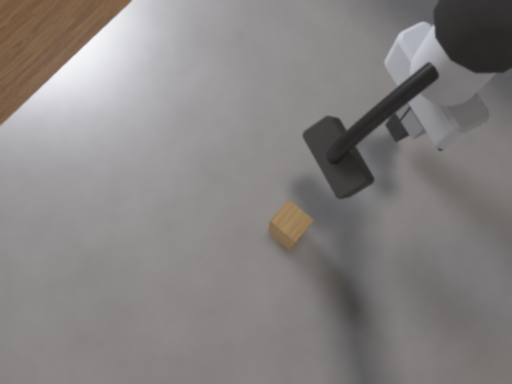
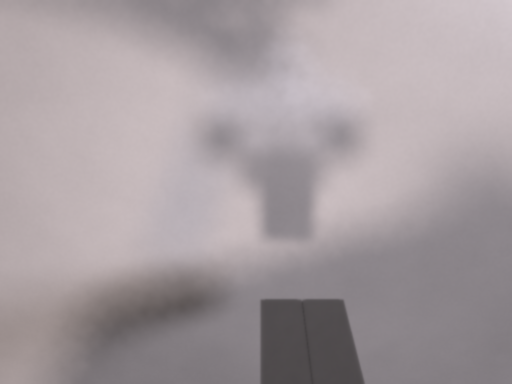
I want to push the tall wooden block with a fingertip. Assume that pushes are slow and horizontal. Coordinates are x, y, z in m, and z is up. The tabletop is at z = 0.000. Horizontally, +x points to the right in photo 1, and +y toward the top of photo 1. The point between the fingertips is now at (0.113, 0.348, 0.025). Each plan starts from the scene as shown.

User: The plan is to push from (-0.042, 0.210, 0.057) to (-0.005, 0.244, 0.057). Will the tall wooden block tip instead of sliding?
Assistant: Yes

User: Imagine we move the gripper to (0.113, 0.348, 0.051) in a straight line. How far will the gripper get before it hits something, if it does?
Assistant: All the way

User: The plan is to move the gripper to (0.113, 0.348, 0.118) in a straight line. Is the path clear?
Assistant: Yes.
